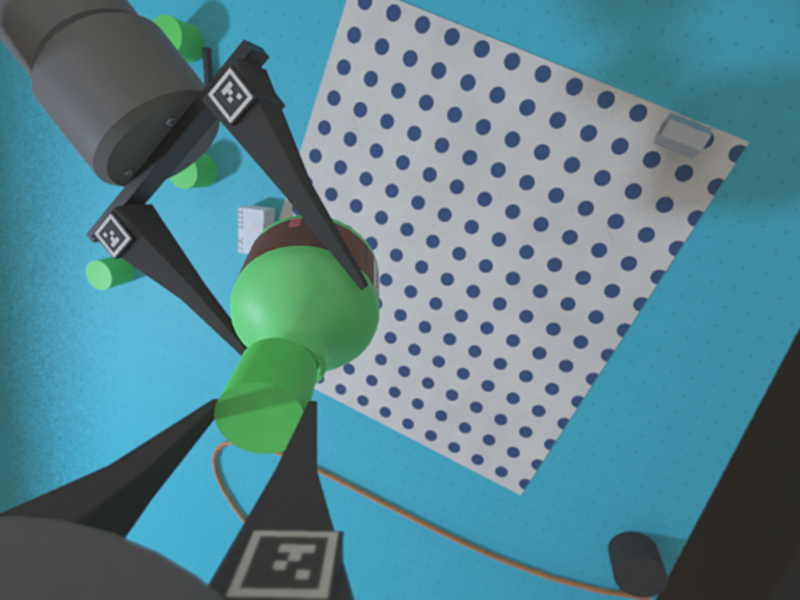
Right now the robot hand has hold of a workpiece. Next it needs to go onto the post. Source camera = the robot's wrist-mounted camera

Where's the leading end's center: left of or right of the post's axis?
left
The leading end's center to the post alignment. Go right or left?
right
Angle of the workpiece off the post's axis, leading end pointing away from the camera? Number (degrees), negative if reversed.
9
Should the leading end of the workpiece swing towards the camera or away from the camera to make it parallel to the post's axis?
towards
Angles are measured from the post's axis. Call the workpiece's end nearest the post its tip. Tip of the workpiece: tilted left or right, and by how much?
Right by 4°
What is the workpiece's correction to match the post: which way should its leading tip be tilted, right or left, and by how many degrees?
Left, 4 degrees
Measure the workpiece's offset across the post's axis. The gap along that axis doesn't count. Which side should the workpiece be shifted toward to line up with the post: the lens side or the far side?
the far side
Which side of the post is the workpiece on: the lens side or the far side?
the lens side
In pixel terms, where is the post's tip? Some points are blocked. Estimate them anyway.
(295, 368)
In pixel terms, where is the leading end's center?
(278, 370)
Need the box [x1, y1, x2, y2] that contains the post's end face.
[265, 346, 324, 388]
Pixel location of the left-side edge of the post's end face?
(266, 362)
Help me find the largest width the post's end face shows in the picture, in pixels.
59
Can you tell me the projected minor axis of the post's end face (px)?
42
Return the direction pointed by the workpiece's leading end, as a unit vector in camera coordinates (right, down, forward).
[-0.01, -0.43, 0.90]
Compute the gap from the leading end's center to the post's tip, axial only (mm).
6.9
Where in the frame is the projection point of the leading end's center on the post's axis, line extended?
(293, 379)
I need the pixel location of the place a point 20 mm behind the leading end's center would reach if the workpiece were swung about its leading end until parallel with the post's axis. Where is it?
(270, 407)
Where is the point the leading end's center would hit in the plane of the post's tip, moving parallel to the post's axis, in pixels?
(281, 359)
